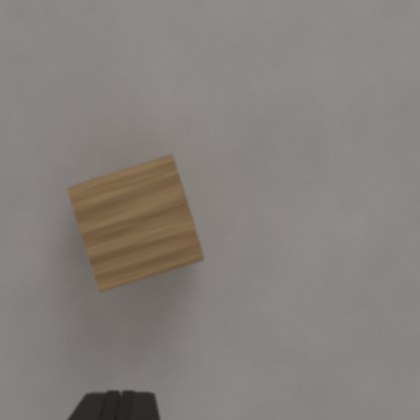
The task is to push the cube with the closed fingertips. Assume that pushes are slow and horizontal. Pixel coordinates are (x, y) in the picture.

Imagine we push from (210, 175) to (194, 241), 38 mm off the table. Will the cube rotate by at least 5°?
Yes.

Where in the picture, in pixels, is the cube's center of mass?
(138, 218)
